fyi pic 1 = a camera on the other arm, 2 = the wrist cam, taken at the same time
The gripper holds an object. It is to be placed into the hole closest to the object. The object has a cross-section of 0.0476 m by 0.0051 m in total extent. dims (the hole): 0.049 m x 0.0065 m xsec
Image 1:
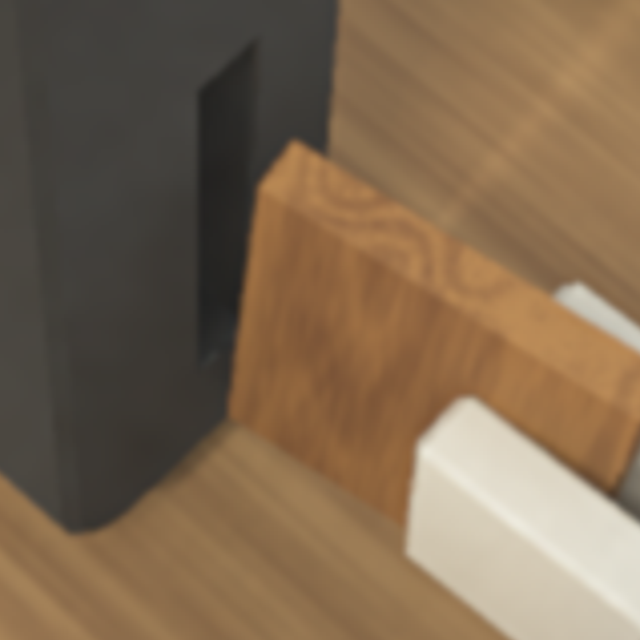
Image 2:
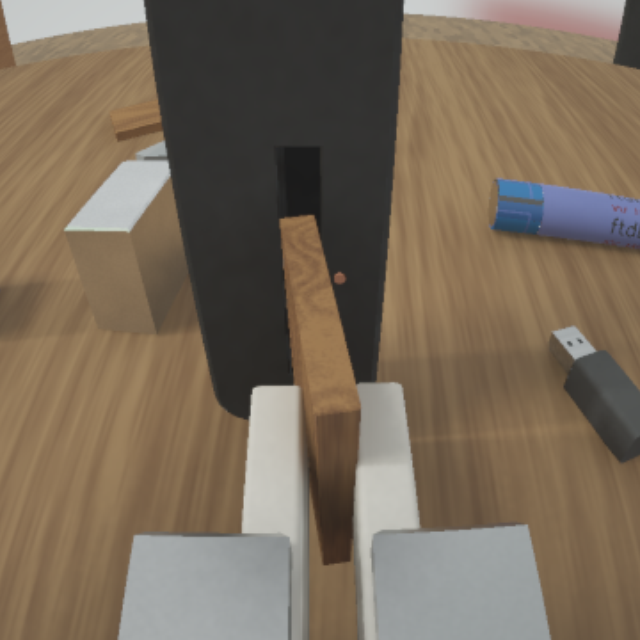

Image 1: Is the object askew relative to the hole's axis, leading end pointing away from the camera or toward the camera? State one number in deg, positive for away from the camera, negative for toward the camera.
-7.1
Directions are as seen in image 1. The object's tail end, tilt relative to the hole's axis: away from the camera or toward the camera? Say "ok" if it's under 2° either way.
away
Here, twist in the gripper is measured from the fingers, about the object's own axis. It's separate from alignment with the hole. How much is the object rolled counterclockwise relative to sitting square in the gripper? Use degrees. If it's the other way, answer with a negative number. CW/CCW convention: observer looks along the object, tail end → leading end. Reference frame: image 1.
-0.2
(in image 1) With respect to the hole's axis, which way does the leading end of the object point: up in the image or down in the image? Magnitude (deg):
7.5° down
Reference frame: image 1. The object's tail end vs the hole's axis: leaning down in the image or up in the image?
up
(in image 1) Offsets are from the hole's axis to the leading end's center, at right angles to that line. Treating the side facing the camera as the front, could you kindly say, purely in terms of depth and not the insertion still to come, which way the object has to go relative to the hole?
Toward the front
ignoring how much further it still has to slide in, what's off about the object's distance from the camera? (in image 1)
it's too far
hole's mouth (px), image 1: (226, 218)
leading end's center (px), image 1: (257, 288)
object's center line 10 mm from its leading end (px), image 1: (355, 349)
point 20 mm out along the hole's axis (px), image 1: (404, 364)
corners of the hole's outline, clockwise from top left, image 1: (200, 90), (257, 38), (247, 325), (198, 371)
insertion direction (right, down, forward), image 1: [-0.73, -0.60, 0.34]
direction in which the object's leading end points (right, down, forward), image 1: [-0.83, -0.52, 0.21]
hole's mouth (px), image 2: (302, 277)
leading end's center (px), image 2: (303, 326)
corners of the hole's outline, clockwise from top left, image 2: (275, 148), (320, 147), (322, 373), (290, 373)
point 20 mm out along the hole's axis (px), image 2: (297, 362)
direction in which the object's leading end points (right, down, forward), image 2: [-0.15, -0.77, 0.62]
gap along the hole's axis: 3.7 mm
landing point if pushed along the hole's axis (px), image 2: (304, 312)
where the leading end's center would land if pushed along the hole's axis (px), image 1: (225, 262)
